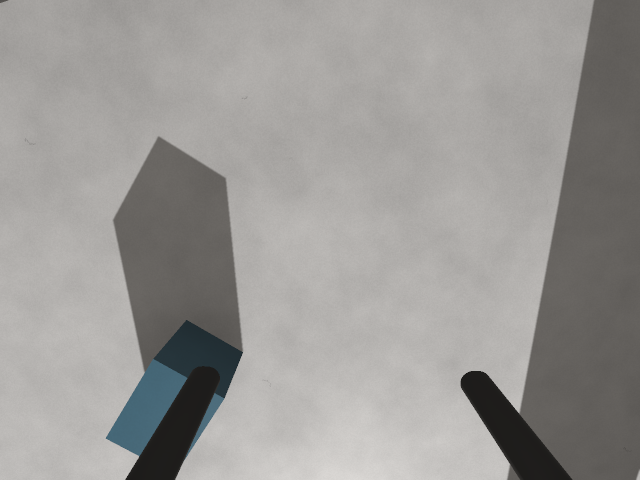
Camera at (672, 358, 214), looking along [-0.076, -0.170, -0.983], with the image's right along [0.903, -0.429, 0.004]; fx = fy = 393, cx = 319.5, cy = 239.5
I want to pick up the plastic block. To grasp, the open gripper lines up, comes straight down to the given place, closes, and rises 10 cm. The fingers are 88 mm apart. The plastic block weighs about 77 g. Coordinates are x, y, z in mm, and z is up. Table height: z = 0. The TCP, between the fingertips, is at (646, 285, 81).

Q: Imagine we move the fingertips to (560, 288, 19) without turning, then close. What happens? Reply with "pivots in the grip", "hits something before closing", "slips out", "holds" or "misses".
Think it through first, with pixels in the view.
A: Open fingertips: (106, 373) and (269, 376)
Their height above the table: 19 mm
Way in: clear.
The fingers overlap it by 28 mm from their tips.
Width at the pads: 44 mm
Once gripped, the pads press on it about 25° from head-on.
Weight: about 77 g
Center of mass: (181, 391), 8 mm horizontally from the middle of where it's gripped
The pads can hold that.
Answer: holds

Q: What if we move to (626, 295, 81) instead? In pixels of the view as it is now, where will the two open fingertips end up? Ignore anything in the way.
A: (160, 372) and (399, 376)

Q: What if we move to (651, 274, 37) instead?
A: (262, 341) and (444, 345)

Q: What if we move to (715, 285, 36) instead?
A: (376, 266) and (562, 270)

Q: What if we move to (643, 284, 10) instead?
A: (248, 311) and (409, 314)
